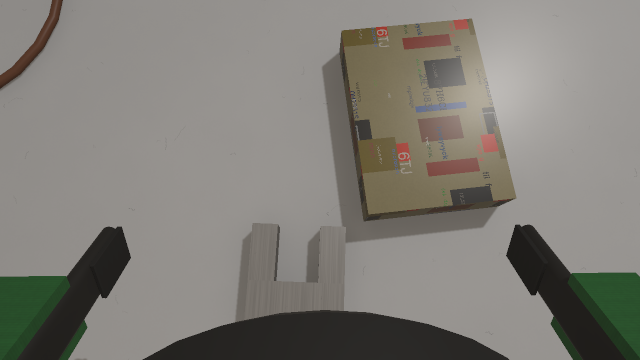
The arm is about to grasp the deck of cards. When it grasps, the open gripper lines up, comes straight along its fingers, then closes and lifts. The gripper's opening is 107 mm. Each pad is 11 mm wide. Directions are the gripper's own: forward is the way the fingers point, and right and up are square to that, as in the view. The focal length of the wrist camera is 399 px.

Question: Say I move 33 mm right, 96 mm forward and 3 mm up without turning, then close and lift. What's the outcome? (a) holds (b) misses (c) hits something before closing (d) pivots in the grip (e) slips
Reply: a
